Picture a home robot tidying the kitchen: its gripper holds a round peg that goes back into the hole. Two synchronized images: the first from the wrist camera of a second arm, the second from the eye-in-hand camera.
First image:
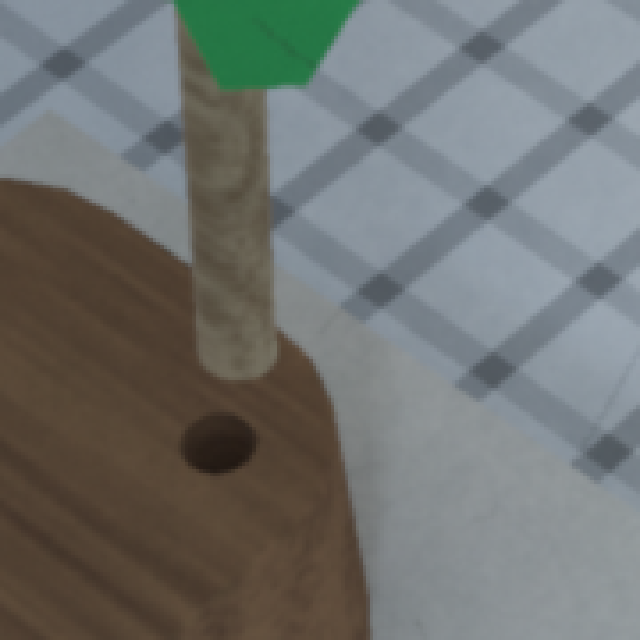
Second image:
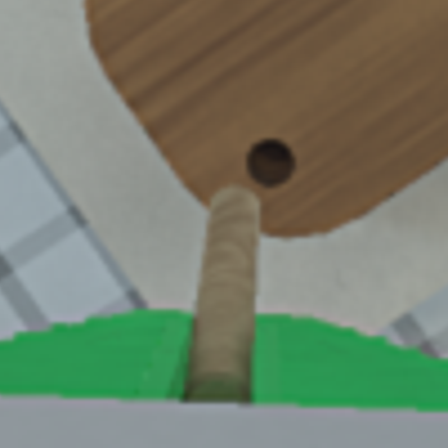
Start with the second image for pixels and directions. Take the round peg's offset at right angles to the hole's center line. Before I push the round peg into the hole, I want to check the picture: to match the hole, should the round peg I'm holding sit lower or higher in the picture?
higher
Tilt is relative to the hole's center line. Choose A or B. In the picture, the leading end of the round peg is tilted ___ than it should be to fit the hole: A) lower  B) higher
B
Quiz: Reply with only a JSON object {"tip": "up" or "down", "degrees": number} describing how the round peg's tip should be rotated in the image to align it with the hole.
{"tip": "down", "degrees": 7}
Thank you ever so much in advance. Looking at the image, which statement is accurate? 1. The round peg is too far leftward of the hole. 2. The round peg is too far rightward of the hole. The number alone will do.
1
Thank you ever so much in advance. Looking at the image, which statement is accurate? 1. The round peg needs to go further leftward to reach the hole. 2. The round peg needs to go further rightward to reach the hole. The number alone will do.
2
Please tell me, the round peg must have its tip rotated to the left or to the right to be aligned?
To the right.
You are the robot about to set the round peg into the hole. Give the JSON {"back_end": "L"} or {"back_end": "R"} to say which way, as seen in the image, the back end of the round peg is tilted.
{"back_end": "R"}
